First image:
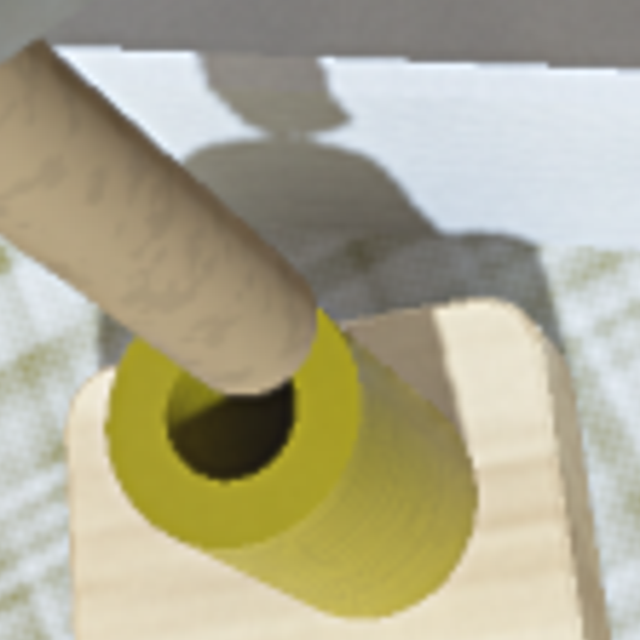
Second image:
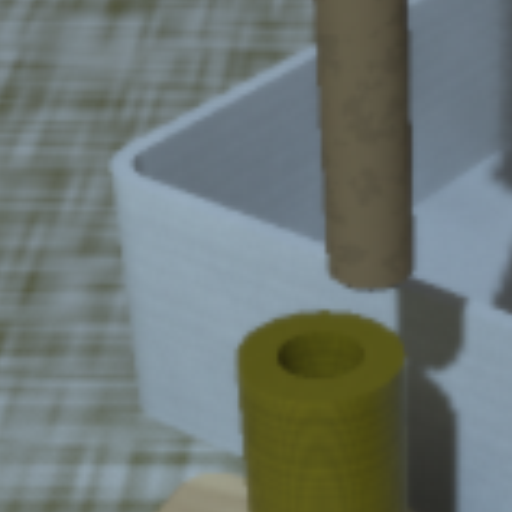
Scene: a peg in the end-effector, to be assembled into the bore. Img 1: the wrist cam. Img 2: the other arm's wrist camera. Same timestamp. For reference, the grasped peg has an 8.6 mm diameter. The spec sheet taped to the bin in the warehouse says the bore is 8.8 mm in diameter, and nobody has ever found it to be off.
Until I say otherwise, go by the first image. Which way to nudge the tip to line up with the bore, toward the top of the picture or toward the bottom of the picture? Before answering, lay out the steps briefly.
Tip at (252,327), bore at (230,411)
Gap along the axis ≈ 9.7 mm
Pushed straight in, it lands at (302,366)
Its miss has a component of 39.8 px toward the top of the picture
Scale that way ≈ 15.71 px/mm
Offset = 39.8 / 15.71 = 2.5 mm
Answer: down
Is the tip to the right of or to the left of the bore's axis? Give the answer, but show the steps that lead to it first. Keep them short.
Tip at (252,327), bore at (230,411)
Gap along the axis ≈ 9.7 mm
Pushed straight in, it lands at (302,366)
Its miss has a component of 71.9 px to the right
Scale that way ≈ 15.19 px/mm
Offset = 71.9 / 15.19 = 4.7 mm
Answer: right
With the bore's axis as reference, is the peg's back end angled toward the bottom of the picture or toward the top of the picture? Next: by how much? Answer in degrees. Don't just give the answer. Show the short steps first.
Tip at (252,327)
30 mm back along its center line: (43,158)
If it were straight, that would be at (50,170)
The difference has a component of 13.1 px toward the top of the picture
At about 19.48 px/mm, that's 13.1 / 19.48 = 0.7 mm
Its back end leans asin(0.7 / 30) = 1° that way, so its tip points toward the bottom of the picture
Answer: 1° up
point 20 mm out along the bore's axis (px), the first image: (110,331)
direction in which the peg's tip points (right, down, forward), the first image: [0.32, 0.43, 0.85]
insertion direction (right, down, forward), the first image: [0.31, 0.41, 0.86]
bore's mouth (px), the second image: (320,355)
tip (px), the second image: (371,273)
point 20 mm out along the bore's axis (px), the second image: (311,182)
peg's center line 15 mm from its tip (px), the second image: (366,136)
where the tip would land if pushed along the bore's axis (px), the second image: (374,354)
